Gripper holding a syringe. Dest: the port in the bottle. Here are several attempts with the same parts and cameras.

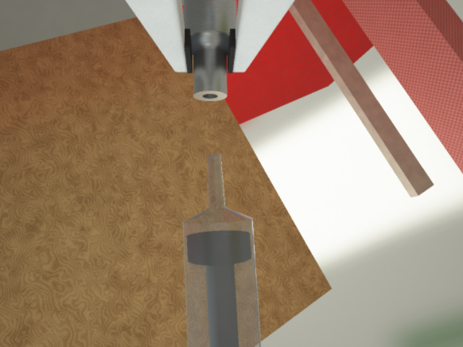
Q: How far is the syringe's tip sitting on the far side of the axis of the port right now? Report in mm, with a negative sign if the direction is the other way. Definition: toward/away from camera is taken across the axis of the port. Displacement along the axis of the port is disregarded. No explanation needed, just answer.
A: -24.9
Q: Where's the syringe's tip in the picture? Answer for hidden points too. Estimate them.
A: (213, 155)
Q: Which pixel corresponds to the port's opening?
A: (210, 96)

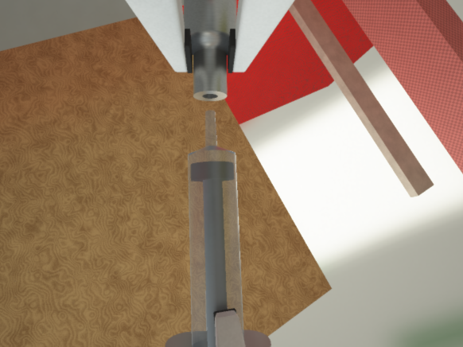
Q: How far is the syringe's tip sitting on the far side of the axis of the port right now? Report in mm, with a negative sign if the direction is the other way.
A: 11.1
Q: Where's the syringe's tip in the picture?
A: (210, 111)
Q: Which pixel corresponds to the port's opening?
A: (210, 96)

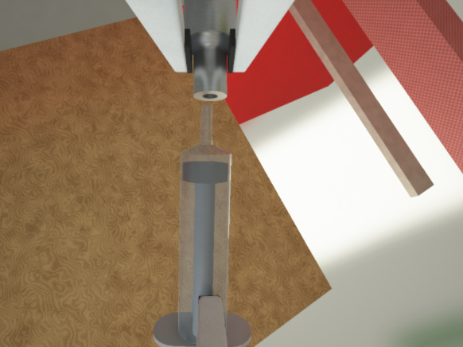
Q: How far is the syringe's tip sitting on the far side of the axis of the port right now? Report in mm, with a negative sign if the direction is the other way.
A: -0.2
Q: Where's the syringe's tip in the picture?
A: (206, 105)
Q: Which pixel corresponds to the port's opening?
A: (210, 96)

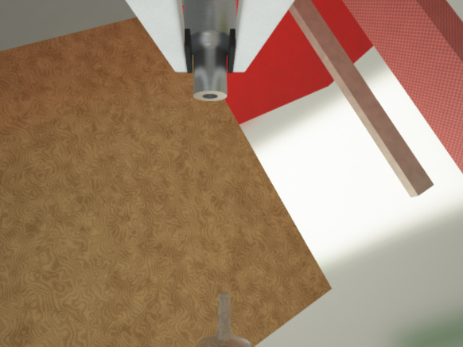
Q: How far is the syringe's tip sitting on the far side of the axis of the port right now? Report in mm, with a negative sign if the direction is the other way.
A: 0.9
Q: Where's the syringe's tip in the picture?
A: (224, 292)
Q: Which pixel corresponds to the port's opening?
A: (210, 96)

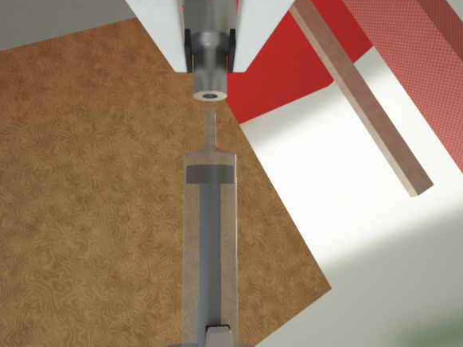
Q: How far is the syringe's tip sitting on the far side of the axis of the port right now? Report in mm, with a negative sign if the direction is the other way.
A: 0.0
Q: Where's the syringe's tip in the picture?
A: (210, 107)
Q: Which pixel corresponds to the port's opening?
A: (210, 96)

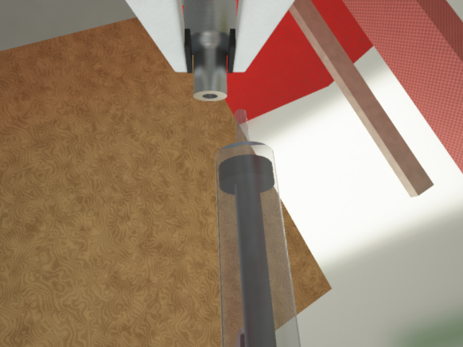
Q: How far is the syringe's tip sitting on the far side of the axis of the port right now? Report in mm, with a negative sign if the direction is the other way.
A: -4.4
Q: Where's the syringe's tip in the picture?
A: (240, 112)
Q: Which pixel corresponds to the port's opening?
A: (210, 96)

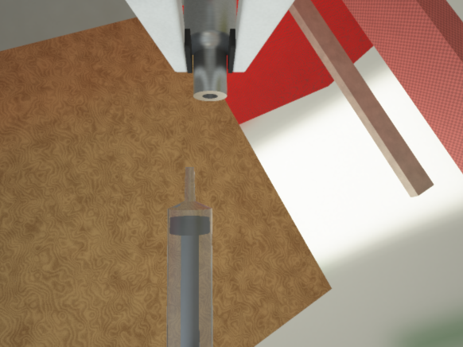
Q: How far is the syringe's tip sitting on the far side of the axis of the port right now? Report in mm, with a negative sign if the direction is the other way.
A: 22.3
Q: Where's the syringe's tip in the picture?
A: (189, 167)
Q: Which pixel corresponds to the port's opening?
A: (210, 96)

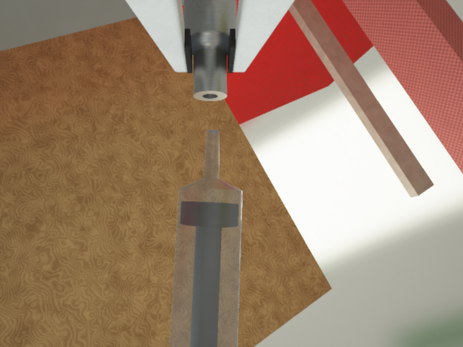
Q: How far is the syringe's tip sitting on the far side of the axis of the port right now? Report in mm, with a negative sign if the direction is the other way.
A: -18.0
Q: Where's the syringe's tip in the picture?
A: (213, 131)
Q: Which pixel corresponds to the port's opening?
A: (210, 96)
